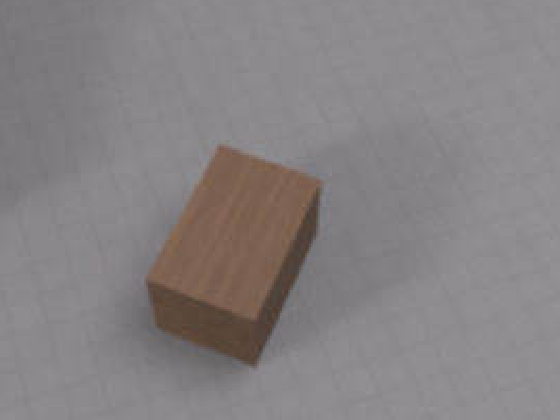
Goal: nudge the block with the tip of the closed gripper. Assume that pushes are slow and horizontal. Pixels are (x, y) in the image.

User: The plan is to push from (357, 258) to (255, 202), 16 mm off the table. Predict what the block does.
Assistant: It slides, and turns counterclockwise by about 45° (seen from above).
